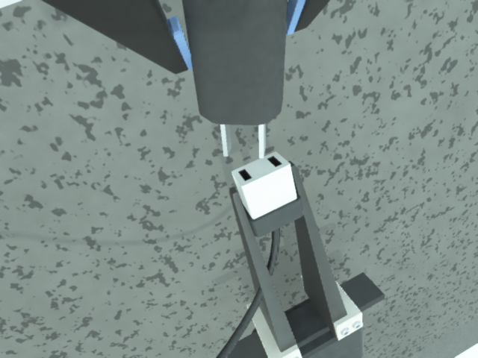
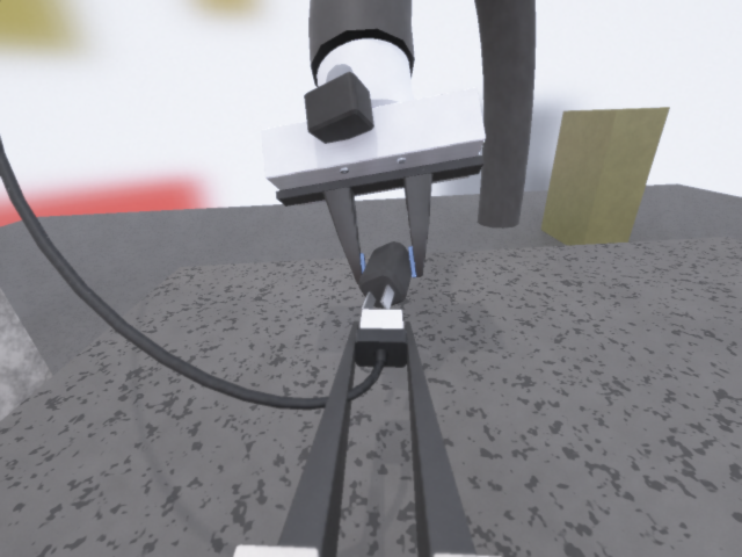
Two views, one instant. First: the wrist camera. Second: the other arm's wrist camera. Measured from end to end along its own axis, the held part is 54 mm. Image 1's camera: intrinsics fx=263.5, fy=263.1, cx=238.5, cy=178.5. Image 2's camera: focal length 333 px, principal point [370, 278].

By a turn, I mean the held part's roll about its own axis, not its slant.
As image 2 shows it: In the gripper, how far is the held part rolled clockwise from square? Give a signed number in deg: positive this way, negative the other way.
-22
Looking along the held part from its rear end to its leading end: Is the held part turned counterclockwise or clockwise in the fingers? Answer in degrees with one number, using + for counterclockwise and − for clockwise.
-22
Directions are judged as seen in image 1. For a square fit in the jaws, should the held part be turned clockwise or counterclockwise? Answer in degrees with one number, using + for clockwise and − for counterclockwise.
-22
